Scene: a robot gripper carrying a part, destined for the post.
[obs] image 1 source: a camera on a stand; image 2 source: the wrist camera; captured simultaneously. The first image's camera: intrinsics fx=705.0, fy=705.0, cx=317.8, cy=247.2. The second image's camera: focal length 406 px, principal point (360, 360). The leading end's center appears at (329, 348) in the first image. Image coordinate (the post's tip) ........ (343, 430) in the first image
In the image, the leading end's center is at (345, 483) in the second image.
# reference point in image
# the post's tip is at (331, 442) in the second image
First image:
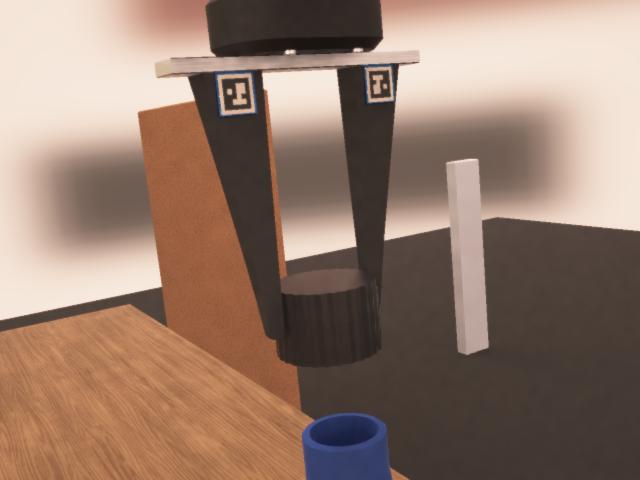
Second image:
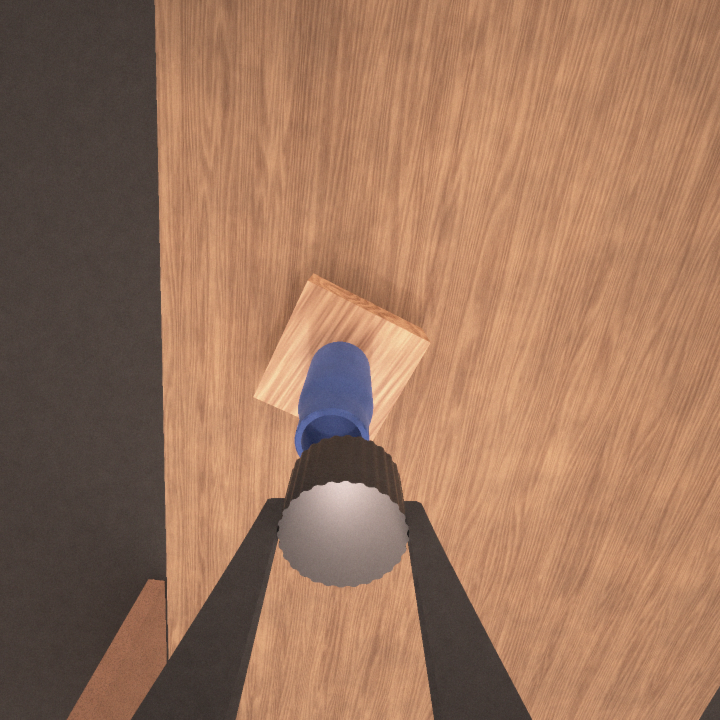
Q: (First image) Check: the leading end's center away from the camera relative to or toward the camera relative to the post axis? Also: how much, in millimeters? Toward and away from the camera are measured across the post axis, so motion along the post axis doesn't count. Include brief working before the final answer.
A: The first image: leading end at (329, 348), post at (343, 430)
The second image: leading end at (345, 483), post at (331, 442)
Let g be the gap along the axis, d the offset away from the first image's camera, and s the offset to the right in the first image
s ≈ -3.1 mm
In the first image it looks 36.3 mm out along the axis: 0.91 g + 0.42 d = 36.3
In the second image it looks 7.8 mm across the axis (right is positive): -0.52 d - 0.86 s = 7.8
Solving: g = 44.4 mm, d = -9.9 mm
Final answer: 9.9 mm toward

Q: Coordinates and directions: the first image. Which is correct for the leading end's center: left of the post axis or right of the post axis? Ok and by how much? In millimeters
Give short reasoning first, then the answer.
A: Leading end at (329, 348), post at (343, 430)
Gap along the axis ≈ 44.7 mm
Pushed straight on, it lands at (338, 440)
Its miss has a component of 6.5 px left
Scale that way ≈ 2.11 px/mm
Offset = 6.5 / 2.11 = 3.1 mm
Final answer: 3.1 mm left

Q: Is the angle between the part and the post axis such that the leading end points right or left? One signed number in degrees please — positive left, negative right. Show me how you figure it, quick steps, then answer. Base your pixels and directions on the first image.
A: Leading end at (329, 348)
30 mm back along its center line: (323, 284)
If it were straight, that would be at (323, 284)
The difference has a component of 0.0 px right
At about 2.24 px/mm, that's 0.0 / 2.24 = 0.0 mm
Its rear end leans asin(0.0 / 30) = 0° that way
Final answer: 0
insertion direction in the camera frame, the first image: [0.10, 0.98, 0.18]
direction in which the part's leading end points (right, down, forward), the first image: [0.10, 0.98, 0.18]
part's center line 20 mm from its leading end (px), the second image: (344, 514)
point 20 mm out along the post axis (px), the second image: (329, 463)
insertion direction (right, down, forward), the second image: [-0.01, -0.32, 0.95]
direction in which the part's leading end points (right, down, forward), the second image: [-0.01, -0.32, 0.95]
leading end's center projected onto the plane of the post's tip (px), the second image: (347, 432)
